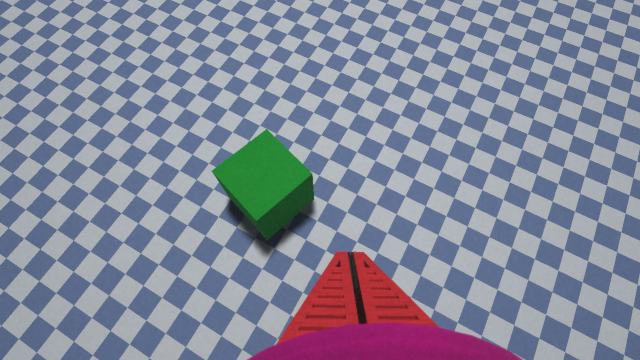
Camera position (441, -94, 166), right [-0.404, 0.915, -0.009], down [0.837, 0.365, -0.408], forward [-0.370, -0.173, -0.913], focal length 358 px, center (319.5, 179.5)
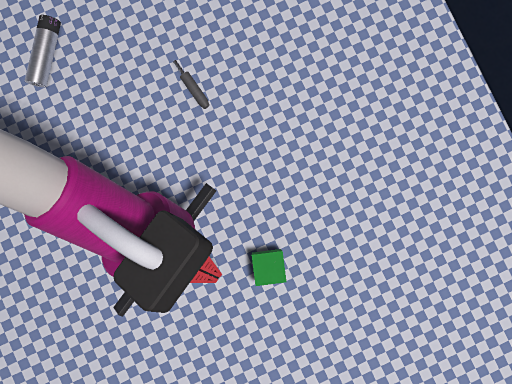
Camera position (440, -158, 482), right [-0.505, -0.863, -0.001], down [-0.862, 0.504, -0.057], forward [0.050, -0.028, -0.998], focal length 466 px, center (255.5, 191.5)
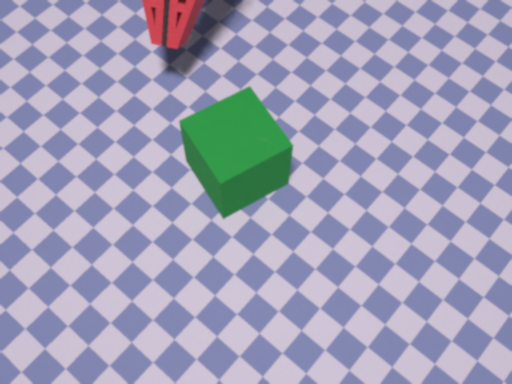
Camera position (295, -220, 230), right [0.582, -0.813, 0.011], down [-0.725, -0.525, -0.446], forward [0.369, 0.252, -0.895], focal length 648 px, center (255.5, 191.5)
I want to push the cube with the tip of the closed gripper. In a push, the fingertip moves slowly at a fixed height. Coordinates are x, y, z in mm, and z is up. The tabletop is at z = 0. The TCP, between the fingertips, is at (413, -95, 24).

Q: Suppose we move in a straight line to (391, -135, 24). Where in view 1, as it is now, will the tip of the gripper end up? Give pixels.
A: (284, 182)

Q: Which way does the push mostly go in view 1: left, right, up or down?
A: up

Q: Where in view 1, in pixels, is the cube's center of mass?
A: (267, 186)

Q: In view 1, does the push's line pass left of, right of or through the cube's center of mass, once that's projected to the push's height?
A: Right of it

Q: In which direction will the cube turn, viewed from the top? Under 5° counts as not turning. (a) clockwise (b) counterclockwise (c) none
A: b
